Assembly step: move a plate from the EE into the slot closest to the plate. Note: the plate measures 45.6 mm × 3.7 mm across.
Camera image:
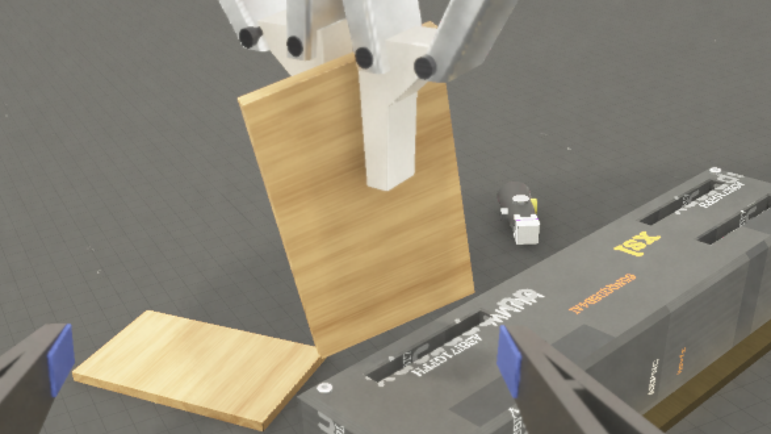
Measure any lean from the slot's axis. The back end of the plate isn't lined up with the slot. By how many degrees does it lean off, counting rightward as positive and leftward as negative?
-8°
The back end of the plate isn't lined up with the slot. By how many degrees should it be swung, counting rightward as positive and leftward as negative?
+8°
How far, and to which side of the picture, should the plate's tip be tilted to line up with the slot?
8° to the left
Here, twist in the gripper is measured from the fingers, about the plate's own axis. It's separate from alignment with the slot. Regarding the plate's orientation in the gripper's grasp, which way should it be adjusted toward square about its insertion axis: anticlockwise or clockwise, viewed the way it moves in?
Anticlockwise
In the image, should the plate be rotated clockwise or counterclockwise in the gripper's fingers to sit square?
counterclockwise
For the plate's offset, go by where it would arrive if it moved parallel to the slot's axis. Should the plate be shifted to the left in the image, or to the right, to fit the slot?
It should be shifted to the right.
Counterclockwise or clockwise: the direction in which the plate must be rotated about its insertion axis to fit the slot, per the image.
counterclockwise
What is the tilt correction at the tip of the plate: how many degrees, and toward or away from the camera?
13° toward the camera
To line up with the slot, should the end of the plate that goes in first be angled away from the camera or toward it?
toward
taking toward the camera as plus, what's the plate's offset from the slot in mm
+7 mm
